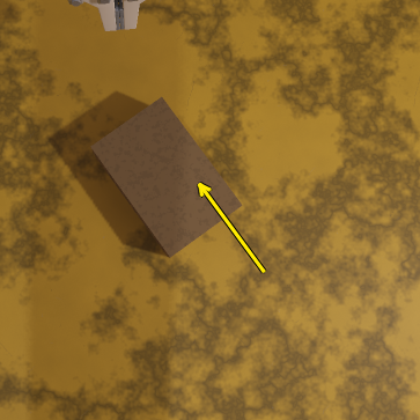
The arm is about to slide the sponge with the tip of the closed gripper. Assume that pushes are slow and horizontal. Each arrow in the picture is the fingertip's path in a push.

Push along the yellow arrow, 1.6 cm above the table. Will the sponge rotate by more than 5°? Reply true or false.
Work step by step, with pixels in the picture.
The push goes from (263, 270) to (200, 184).
In the picture, it goes mostly up.
The center of mass is at (164, 179).
The push's line passes right of the center of mass.
Pushing up, right of the center of mass, turns it counterclockwise.
Answer: true
